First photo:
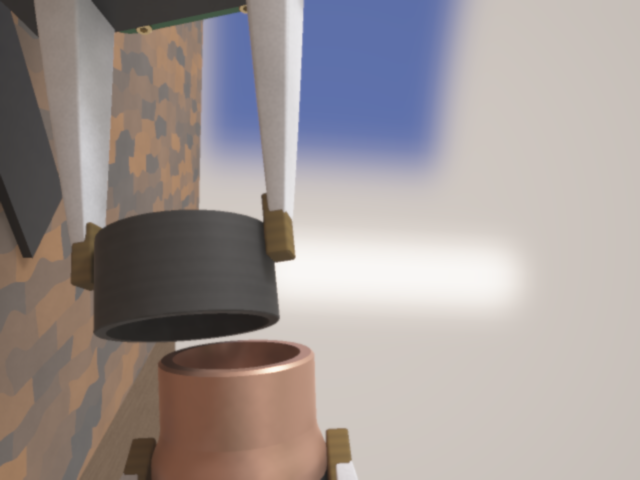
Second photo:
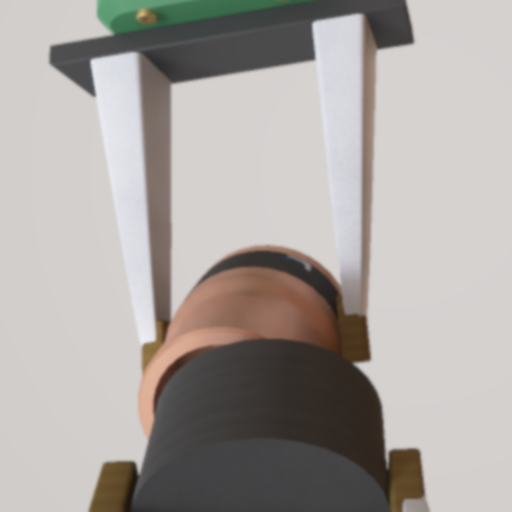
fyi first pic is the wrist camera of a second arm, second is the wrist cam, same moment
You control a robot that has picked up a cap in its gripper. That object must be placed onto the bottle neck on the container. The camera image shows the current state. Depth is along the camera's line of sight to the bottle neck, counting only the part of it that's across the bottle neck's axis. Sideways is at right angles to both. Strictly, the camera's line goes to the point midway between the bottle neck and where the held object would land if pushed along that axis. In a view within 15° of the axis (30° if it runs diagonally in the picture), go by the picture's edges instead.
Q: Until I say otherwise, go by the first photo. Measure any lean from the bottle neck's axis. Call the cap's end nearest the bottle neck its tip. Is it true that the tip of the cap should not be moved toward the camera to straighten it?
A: Yes
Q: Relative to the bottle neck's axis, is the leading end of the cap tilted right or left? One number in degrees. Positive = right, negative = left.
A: 1
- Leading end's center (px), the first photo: [190, 328]
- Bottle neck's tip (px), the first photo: [237, 353]
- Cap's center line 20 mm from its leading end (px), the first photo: [187, 247]
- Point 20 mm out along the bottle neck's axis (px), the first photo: [234, 270]
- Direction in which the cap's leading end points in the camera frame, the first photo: [0.11, 0.95, -0.29]
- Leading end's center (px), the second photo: [271, 420]
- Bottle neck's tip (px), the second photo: [227, 413]
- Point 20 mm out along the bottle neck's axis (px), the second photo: [197, 477]
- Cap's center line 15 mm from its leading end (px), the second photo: [265, 489]
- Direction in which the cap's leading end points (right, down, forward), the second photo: [-0.07, -0.51, 0.86]
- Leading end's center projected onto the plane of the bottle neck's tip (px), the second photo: [278, 402]
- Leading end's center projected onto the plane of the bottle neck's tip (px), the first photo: [191, 356]
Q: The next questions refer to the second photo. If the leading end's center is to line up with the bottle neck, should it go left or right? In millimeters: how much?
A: Left, 8.5 mm
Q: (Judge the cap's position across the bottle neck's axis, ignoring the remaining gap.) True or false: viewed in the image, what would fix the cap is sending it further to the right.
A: False
